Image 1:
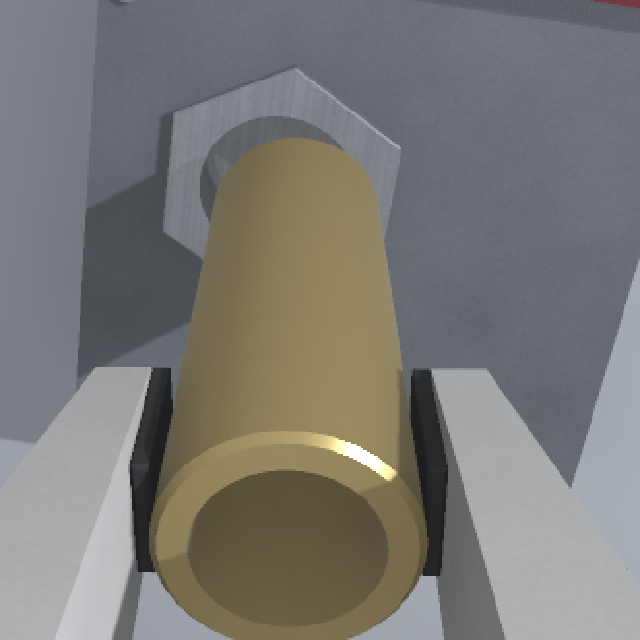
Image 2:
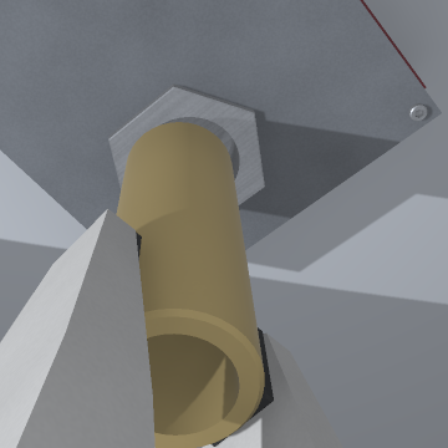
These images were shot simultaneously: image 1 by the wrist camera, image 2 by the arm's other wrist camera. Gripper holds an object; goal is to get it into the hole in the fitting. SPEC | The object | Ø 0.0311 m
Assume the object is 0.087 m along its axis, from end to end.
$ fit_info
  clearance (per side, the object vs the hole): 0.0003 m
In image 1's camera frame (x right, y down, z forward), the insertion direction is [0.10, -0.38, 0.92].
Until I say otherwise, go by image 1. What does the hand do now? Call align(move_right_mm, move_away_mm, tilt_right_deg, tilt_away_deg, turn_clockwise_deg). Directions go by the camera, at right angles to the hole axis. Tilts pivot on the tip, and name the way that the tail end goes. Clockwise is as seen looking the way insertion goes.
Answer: align(-4.3, 1.0, -4, 1, 0)
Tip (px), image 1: (296, 214)
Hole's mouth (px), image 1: (278, 191)
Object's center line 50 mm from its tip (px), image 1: (292, 364)
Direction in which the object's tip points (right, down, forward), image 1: [0.02, -0.39, 0.92]
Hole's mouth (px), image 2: (188, 164)
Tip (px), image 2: (179, 171)
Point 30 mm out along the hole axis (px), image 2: (194, 215)
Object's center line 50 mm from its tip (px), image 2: (177, 266)
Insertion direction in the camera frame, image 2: [-0.03, -0.43, 0.90]
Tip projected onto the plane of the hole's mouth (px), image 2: (177, 155)
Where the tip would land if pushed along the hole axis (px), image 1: (300, 192)
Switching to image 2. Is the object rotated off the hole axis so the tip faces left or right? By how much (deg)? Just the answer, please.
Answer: Right, 3°
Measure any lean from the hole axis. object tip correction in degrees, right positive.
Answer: -3
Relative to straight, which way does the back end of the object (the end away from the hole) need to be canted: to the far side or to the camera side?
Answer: Far side
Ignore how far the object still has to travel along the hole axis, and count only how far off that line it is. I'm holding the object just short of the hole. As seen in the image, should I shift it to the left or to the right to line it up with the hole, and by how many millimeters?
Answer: To the right, 3.0 mm
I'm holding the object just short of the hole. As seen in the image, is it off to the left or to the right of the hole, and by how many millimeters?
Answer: To the left, 3.0 mm
